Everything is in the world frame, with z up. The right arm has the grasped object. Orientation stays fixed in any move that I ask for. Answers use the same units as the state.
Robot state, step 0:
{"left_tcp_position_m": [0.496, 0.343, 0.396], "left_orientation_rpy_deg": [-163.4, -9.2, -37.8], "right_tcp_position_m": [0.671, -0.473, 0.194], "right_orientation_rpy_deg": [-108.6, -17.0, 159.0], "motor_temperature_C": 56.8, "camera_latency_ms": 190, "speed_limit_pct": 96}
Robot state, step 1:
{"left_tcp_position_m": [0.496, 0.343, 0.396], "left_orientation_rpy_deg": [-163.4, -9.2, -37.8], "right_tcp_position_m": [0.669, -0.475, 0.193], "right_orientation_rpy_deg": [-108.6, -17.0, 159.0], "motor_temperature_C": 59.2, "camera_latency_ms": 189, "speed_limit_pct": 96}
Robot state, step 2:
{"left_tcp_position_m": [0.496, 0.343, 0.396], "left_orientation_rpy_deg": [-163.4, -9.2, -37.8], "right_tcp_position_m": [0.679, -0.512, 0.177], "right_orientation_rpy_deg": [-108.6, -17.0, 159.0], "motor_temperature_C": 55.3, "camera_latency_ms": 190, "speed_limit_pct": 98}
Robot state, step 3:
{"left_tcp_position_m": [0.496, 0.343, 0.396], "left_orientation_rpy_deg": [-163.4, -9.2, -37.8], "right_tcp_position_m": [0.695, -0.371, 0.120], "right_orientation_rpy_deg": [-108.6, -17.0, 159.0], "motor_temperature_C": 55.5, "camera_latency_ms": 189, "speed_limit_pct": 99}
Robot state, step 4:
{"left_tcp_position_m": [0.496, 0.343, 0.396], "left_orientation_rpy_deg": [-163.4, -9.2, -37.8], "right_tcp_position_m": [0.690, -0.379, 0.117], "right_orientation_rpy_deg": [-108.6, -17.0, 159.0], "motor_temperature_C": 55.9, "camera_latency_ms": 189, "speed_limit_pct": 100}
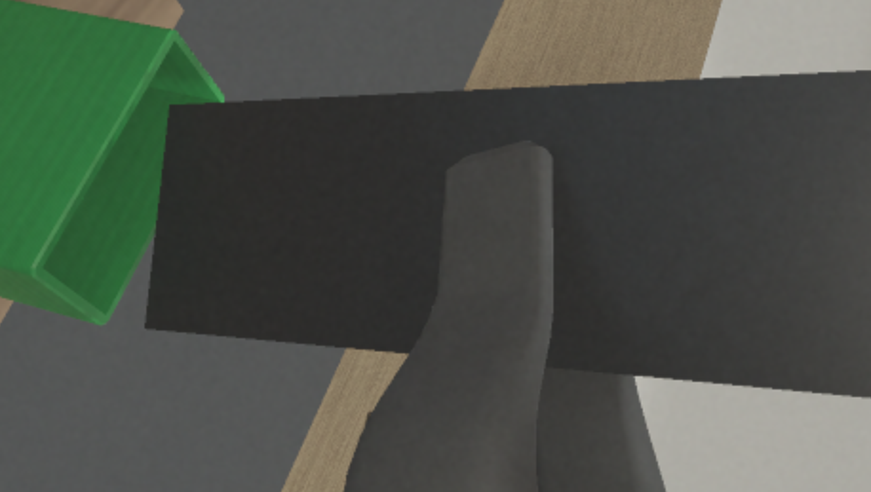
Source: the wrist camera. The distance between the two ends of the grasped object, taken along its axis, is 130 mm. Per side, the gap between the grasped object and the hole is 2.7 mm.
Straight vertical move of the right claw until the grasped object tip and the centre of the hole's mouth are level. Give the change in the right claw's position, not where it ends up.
[0.000, 0.000, -0.007]
